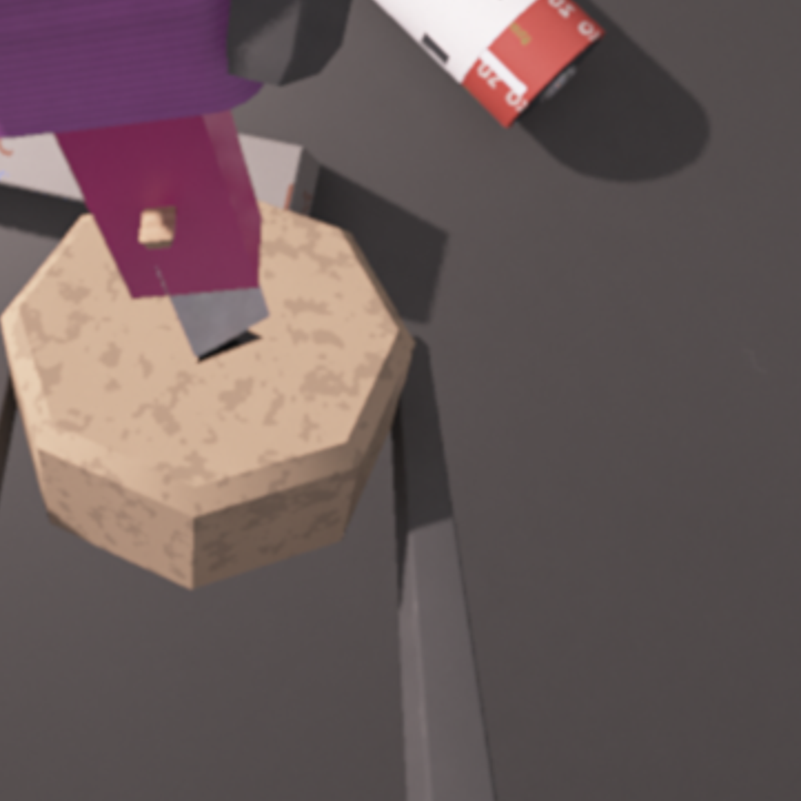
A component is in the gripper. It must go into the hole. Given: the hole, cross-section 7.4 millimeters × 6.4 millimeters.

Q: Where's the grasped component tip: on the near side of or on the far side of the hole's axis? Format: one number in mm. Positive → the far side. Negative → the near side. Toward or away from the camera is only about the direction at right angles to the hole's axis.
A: -17.9

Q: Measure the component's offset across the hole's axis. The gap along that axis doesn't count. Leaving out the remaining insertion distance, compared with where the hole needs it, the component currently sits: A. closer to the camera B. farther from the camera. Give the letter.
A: A

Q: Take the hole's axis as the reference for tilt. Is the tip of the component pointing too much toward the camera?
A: No
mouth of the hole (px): [221, 335]

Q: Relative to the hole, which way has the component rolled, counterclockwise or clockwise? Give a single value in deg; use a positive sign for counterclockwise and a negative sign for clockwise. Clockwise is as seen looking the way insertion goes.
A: -1
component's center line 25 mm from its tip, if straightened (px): [237, 26]
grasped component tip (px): [222, 321]

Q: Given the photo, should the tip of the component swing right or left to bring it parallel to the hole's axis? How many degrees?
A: left, 15 deg

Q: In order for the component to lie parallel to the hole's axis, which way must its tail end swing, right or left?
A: right
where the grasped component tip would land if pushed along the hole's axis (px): [213, 498]
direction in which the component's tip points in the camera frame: [0.21, 0.63, 0.75]
